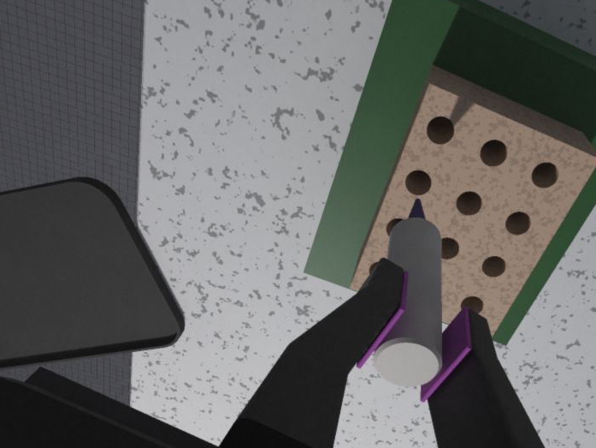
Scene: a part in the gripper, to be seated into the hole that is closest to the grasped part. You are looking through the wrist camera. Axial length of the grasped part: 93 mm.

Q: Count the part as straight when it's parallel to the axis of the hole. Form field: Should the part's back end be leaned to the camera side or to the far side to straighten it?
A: The back end should be leaned 5° to the camera side.
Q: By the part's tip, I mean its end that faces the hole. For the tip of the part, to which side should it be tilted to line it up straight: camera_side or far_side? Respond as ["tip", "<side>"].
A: ["tip", "far_side"]
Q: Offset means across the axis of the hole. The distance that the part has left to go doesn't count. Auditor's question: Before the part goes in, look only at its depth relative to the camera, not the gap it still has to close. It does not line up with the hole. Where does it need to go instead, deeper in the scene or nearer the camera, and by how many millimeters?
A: Deeper in the scene, 2.0 mm
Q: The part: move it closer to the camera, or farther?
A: Farther
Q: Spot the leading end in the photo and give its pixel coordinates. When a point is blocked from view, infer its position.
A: (417, 200)
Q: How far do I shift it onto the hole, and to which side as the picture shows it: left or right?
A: 0.8 mm to the left
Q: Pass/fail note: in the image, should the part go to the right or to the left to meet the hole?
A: To the left
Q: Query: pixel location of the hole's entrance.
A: (418, 182)
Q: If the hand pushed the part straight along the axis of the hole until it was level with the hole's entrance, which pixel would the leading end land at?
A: (420, 178)
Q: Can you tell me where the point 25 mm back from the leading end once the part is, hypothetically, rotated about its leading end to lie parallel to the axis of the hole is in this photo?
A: (414, 227)
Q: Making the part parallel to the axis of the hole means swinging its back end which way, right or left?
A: Left
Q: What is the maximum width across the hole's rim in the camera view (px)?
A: 26
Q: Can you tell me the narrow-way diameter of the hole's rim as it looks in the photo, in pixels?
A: 25
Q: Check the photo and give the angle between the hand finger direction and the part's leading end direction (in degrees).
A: 9
